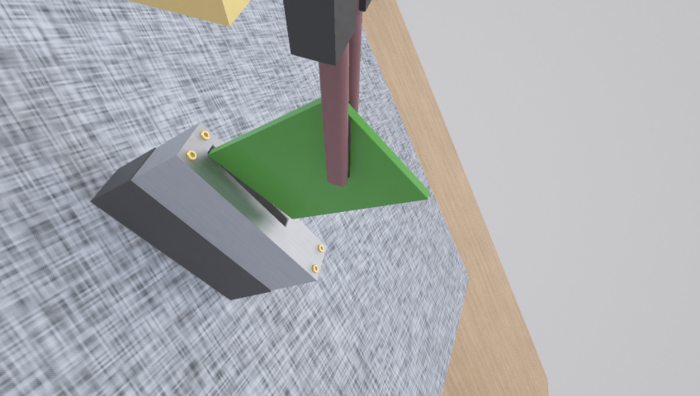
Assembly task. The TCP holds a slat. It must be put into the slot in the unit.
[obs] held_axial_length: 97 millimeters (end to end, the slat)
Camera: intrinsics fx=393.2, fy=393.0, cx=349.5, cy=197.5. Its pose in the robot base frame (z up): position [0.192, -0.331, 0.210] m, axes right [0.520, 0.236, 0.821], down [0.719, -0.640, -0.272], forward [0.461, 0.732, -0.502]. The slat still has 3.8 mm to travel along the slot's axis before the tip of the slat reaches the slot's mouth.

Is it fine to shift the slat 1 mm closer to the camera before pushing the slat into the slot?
No. That move goes the wrong way. Tilt the slat's rear end 4° up in the image and 16° farther from the camera, pivoting on its leading end. Turn it 4° clockwise, as seen from its rear end. Shift the slat 1 mm farther from the camera. Then push it straight in.

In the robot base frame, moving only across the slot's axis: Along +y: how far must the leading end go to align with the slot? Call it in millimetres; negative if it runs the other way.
+1

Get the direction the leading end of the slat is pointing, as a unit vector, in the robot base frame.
[0.06, 0.28, -0.96]

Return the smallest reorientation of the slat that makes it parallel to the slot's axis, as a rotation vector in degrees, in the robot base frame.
[-16, 3, 0]

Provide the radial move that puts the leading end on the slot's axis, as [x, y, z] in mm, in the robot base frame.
[0.9, 1.1, 0.0]
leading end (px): [254, 186]
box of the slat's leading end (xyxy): [207, 149, 294, 219]
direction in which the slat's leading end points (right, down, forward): [-0.69, 0.12, 0.71]
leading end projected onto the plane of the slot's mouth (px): [249, 188]
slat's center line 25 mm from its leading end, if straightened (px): [287, 173]
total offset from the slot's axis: 1 mm
